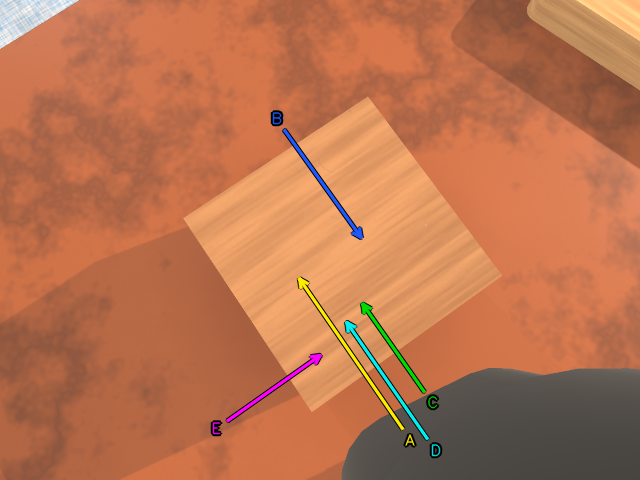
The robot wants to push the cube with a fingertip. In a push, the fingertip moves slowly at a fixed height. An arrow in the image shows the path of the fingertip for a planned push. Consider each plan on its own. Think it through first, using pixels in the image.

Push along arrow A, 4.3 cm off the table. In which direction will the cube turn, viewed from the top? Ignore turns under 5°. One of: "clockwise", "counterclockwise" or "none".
Center of mass: (337, 261)
Path: (402, 428) to (299, 279)
Looking along the push, its line passes 1.4 cm left of the center of mass.
Pushing on the left turns it clockwise.
Answer: clockwise

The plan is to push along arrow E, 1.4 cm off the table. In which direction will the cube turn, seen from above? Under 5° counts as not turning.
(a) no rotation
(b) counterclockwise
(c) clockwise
Center of mass: (337, 261)
Path: (227, 420) to (320, 355)
Looking along the push, its line passes 2.3 cm right of the center of mass.
Pushing on the right turns it counterclockwise.
Answer: b
